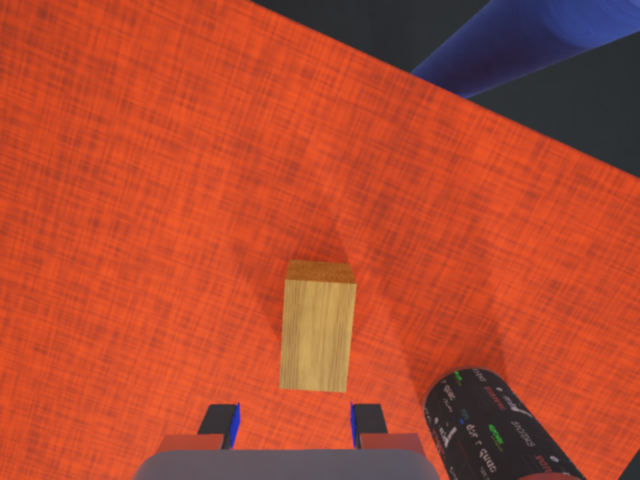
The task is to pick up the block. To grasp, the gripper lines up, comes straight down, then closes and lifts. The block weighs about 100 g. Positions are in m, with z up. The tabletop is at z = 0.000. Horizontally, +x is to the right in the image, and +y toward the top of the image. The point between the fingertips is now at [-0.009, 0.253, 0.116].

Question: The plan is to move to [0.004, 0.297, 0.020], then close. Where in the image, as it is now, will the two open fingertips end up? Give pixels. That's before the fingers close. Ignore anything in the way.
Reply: [282, 266] and [356, 266]

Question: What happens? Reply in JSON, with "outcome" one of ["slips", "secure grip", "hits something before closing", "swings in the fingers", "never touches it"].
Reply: {"outcome": "secure grip"}

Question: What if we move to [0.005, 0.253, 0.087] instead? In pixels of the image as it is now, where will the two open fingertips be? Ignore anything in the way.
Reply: [274, 376] and [369, 376]

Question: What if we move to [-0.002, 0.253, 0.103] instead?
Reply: [258, 394] and [361, 394]

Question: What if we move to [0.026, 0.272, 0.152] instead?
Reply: [309, 433] and [451, 432]

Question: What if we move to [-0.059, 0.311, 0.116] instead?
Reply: [121, 298] and [240, 298]
